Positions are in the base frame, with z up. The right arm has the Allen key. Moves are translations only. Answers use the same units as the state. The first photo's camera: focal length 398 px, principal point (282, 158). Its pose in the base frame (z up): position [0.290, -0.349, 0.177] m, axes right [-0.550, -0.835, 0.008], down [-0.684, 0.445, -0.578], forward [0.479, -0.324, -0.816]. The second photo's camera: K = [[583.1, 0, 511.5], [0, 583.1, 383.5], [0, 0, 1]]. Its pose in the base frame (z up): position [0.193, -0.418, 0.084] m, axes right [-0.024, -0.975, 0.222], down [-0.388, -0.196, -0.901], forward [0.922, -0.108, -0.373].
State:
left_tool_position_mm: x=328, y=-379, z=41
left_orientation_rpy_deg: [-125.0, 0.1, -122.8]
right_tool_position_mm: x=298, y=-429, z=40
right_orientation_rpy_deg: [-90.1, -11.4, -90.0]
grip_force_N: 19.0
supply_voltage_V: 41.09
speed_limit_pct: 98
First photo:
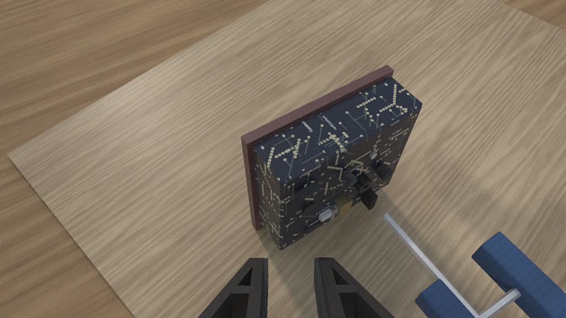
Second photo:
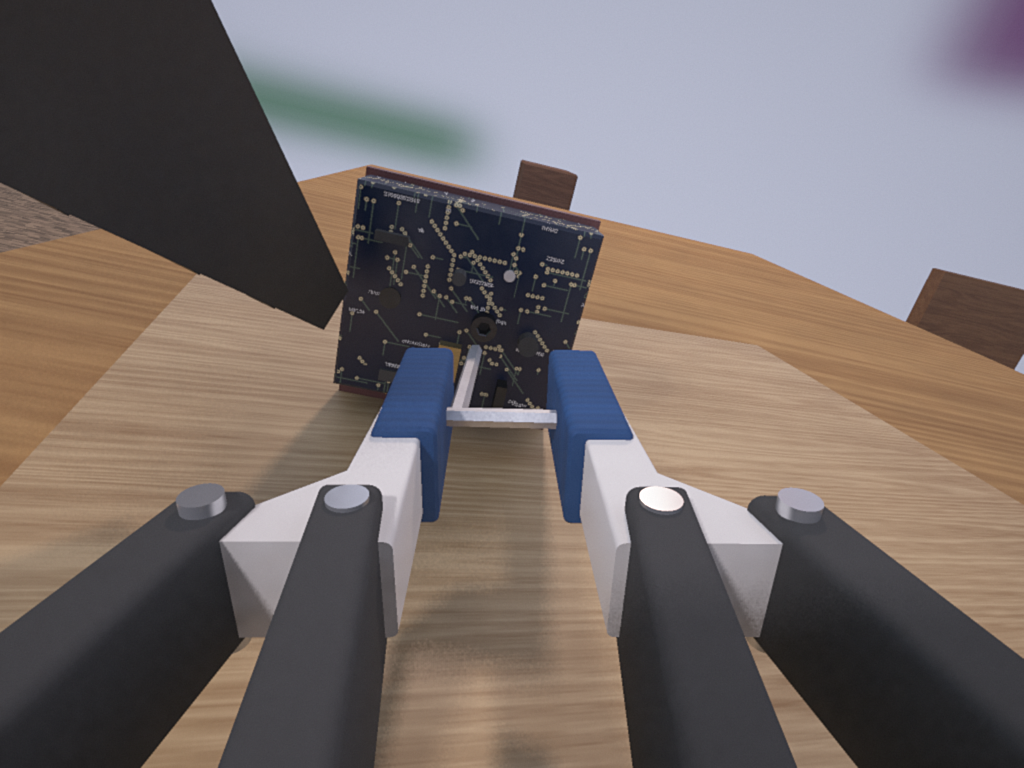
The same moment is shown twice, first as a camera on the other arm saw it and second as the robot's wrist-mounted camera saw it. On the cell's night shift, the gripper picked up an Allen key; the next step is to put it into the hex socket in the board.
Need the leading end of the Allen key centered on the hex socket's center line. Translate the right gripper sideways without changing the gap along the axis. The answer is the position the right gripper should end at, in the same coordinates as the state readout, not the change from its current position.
x=298, y=-430, z=41
